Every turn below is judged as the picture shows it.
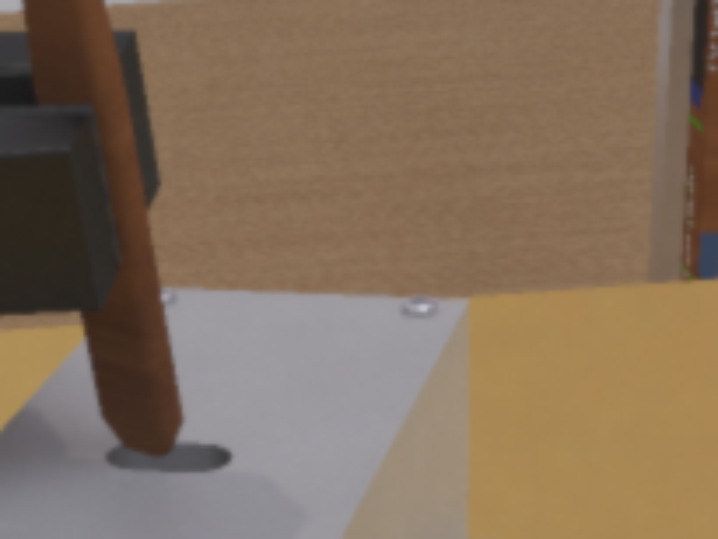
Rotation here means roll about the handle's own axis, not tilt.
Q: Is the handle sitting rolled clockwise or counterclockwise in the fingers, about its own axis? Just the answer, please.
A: clockwise

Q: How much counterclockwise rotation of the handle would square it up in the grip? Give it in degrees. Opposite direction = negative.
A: 24
